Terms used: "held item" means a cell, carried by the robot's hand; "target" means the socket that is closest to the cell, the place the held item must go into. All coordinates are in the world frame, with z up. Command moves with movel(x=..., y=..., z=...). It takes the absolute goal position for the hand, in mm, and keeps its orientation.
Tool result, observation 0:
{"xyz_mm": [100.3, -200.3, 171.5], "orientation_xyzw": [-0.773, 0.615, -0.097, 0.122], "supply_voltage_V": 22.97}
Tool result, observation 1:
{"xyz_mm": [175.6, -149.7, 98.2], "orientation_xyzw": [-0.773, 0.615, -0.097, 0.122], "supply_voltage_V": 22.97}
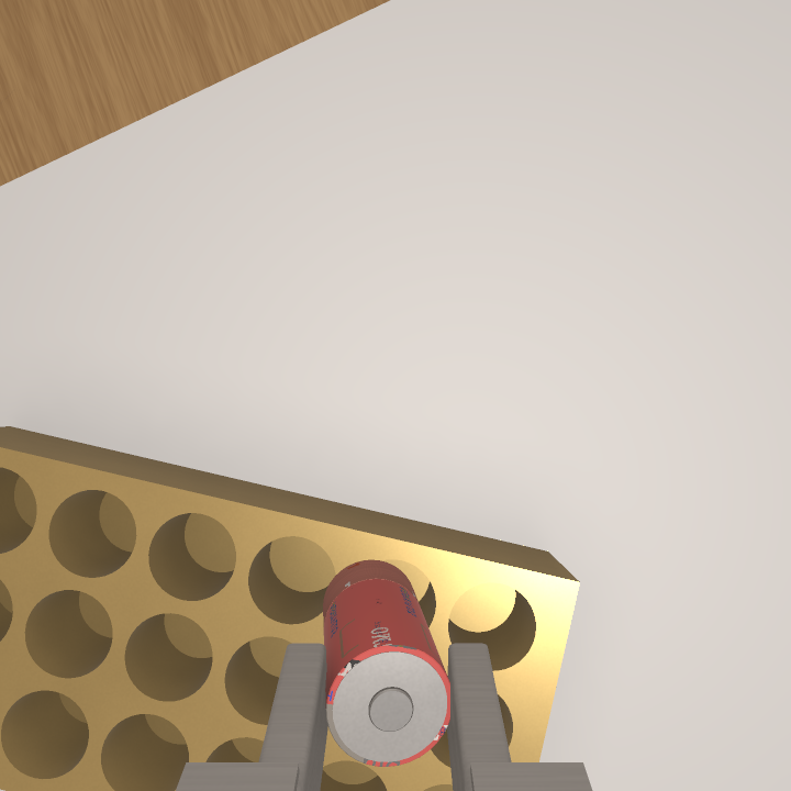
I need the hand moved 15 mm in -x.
movel(x=160.6, y=-149.7, z=98.2)
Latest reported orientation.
[-0.773, 0.615, -0.097, 0.122]
